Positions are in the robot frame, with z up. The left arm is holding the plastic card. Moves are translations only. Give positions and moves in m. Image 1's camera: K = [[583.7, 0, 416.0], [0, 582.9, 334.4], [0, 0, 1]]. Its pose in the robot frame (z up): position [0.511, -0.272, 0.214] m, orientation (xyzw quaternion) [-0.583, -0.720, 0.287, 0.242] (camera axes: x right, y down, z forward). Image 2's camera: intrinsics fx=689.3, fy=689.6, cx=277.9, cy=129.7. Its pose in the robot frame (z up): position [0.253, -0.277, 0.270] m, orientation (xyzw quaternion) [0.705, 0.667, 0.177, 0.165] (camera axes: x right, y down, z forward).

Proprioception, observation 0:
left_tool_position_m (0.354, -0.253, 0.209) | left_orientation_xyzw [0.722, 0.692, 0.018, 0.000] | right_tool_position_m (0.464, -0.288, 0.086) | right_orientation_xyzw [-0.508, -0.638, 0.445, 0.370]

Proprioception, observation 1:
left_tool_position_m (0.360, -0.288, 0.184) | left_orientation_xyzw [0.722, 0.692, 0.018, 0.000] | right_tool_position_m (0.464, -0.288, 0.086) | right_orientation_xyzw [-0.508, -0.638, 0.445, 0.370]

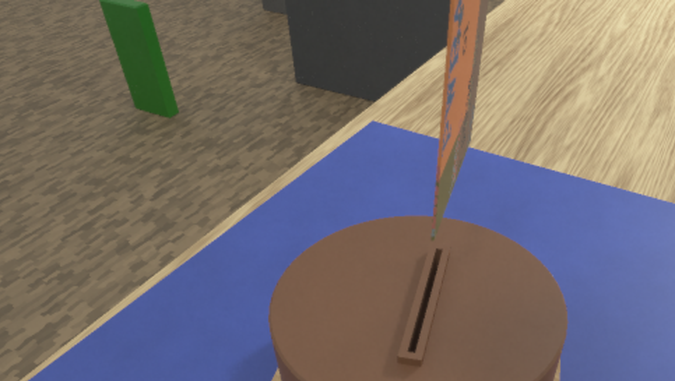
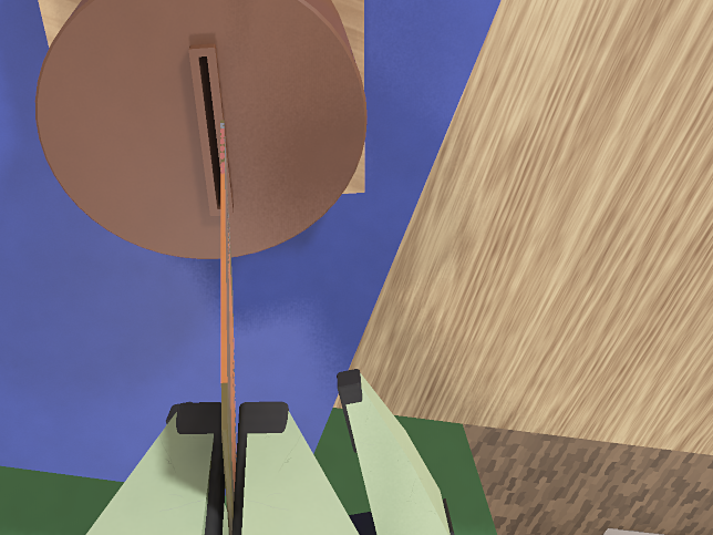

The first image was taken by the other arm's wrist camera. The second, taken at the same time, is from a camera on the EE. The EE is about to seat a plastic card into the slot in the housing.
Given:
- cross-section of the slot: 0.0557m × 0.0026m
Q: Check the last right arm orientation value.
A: [-0.508, -0.638, 0.445, 0.370]
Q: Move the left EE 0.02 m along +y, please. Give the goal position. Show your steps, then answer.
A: Now at (0.360, -0.288, 0.184)
Move by (0.000, 0.020, 0.000)
x: 0.360 + 0.000 = 0.360
y: -0.288 + 0.020 = -0.268
z: 0.184 + 0.000 = 0.184
Answer: (0.360, -0.268, 0.184)
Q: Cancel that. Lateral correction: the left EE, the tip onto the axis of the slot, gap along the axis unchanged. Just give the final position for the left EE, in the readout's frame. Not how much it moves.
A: (0.362, -0.294, 0.184)
